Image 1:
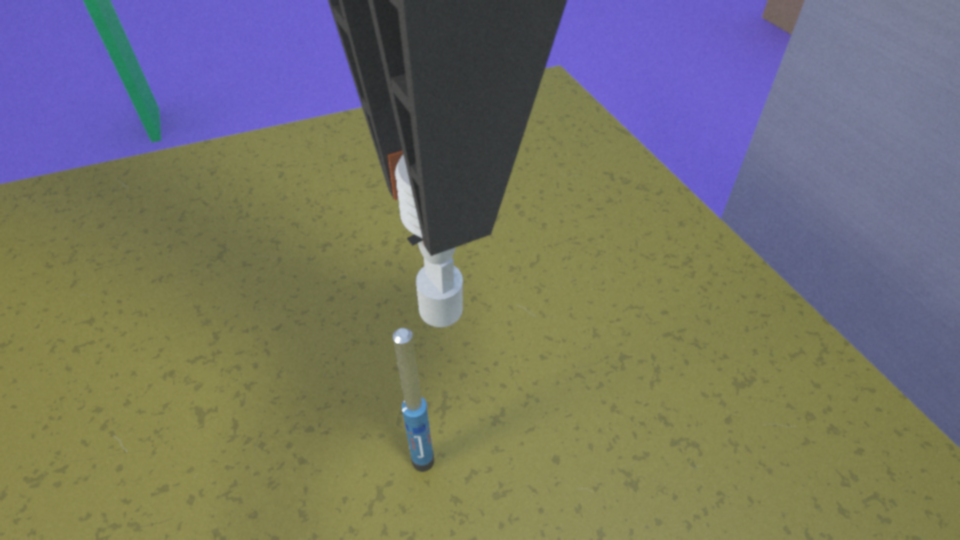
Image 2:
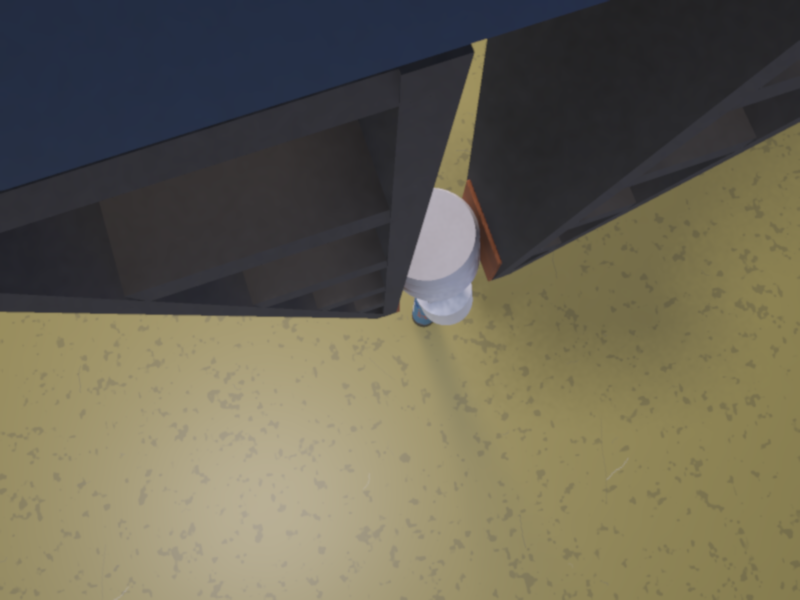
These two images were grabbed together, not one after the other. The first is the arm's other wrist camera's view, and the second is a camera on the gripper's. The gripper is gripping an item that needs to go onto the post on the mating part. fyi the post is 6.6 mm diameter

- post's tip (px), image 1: [402, 333]
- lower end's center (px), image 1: [440, 309]
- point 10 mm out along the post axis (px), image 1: [399, 314]
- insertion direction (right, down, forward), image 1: [0.01, 0.69, 0.73]
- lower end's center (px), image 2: [446, 299]
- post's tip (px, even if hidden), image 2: [437, 259]
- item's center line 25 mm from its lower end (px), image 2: [440, 280]
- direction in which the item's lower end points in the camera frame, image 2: [0.12, 0.18, 0.98]
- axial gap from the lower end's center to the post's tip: 8 mm
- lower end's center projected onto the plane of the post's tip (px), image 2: [444, 305]
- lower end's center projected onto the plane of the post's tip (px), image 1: [442, 324]

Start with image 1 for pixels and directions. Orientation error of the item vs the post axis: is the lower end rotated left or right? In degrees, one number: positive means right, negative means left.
-0.6

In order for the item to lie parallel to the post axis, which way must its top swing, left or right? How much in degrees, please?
0.6 degrees left

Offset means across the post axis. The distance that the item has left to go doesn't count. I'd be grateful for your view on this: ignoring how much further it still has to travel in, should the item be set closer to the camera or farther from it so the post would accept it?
closer

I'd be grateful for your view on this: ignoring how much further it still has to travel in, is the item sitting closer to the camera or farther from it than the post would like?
farther

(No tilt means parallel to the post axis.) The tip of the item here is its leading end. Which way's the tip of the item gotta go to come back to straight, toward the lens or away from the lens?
Toward

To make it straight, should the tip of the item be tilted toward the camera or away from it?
The tip should be tilted 7.4° toward the camera.

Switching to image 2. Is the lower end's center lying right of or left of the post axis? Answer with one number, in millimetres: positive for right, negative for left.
2

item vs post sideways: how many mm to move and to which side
2 mm, left
